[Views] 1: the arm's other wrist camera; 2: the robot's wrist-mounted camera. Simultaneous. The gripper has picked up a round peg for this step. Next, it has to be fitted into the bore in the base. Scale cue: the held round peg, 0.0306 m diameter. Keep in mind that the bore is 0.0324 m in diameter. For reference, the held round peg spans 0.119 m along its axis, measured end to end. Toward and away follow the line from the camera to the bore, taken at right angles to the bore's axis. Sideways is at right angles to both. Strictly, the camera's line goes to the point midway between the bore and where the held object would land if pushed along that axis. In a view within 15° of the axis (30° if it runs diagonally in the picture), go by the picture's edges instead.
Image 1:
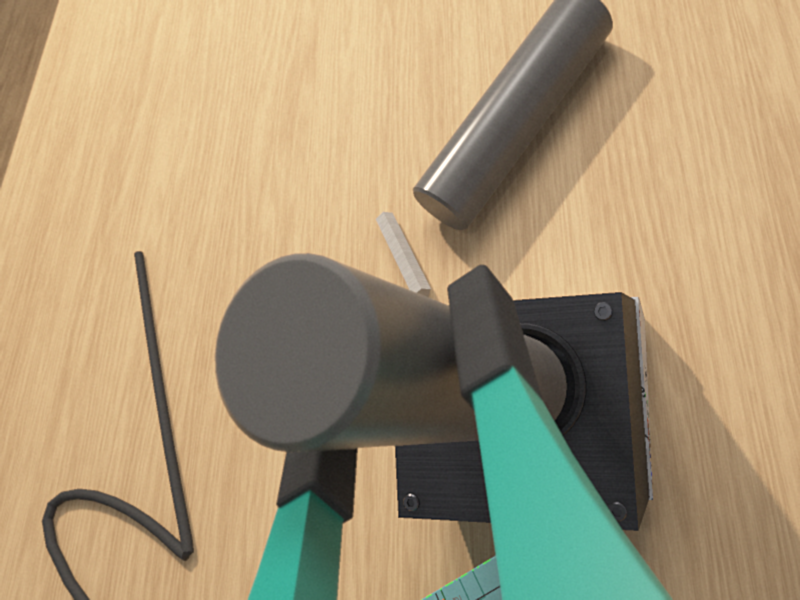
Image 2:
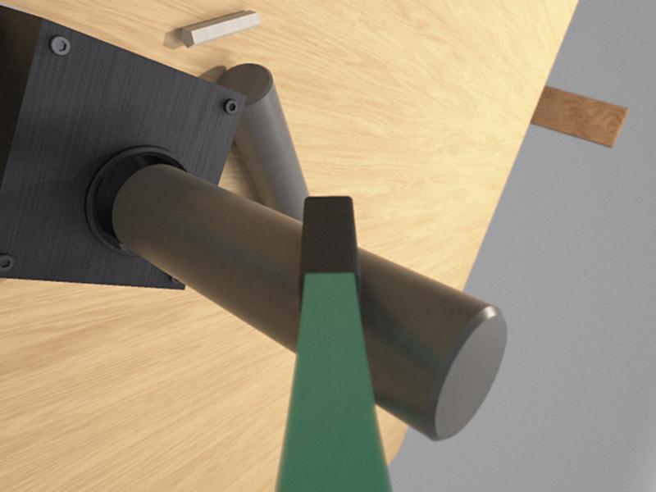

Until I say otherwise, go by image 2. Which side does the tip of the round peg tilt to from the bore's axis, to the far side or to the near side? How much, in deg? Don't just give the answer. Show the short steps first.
Tip at (153, 208)
50 mm back along its center line: (253, 261)
If it were straight, that would be at (235, 267)
The difference has a component of 11.5 px to the far side
At about 2.73 px/mm, that's 11.5 / 2.73 = 4.2 mm
Its tail end leans asin(4.2 / 50) = 5° that way, so its tip points to the near side
Final answer: near side, 5 deg

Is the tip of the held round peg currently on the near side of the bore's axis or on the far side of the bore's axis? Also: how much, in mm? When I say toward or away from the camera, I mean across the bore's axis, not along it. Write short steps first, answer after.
Image 2: tip at (153, 208), bore at (145, 203)
Image 1: tip at (516, 386), bore at (521, 385)
Let g be the gap along the axis, d the offset away from image 2's camera, and s the offset downward in image 2
s ≈ -0.1 mm
In image 2 it looks 3.0 mm out along the axis: 0.51 g + 0.86 d = 3.0
In image 1 it looks 1.4 mm out along the axis: 0.24 g - 0.57 d - 0.78 s = 1.4
Solving: g = 5.7 mm, d = 0.1 mm
Final answer: far side, 0.1 mm

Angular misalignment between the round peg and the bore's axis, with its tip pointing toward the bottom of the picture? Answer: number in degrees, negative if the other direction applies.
5
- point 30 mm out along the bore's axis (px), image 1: (495, 392)
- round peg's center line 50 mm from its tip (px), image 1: (455, 376)
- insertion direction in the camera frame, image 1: [0.40, 0.05, 0.92]
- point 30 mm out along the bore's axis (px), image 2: (189, 234)
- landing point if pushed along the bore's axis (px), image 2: (146, 203)
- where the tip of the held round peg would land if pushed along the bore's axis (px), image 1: (521, 385)
